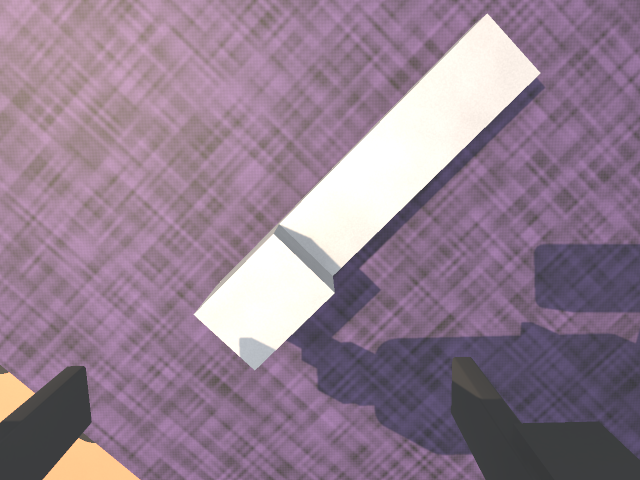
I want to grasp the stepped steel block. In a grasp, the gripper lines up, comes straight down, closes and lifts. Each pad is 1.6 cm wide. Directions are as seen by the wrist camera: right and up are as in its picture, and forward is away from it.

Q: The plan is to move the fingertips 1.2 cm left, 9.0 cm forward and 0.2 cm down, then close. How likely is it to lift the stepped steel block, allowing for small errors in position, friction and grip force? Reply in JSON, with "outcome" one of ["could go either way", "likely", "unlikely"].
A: {"outcome": "unlikely"}
